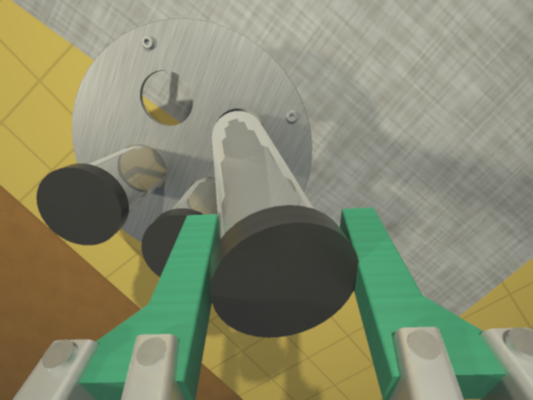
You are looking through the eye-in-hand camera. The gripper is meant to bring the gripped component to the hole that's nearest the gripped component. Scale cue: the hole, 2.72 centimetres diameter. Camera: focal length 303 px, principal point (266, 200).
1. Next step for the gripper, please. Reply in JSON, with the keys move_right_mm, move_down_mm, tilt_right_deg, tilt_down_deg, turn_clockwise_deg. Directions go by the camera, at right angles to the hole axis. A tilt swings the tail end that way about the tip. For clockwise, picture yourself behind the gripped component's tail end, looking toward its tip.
{"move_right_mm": -0.2, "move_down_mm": 0.1, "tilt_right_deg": -11, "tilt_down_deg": -8, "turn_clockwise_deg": 0}

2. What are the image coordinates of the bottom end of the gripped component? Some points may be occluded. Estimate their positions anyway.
(238, 137)

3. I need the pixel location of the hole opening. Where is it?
(239, 134)

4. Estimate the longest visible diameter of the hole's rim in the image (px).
52

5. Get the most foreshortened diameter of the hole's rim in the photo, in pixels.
50

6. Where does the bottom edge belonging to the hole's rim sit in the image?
(240, 160)

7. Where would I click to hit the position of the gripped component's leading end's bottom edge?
(238, 159)

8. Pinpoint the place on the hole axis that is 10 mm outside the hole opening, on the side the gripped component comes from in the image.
(237, 137)

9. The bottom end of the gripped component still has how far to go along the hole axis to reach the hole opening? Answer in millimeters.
Unclear when looking along the axis: roughly 0 to 16 mm. A side view would help.

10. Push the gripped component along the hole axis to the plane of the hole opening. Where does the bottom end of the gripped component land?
(240, 134)

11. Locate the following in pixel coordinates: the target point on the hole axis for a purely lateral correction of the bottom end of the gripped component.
(237, 137)
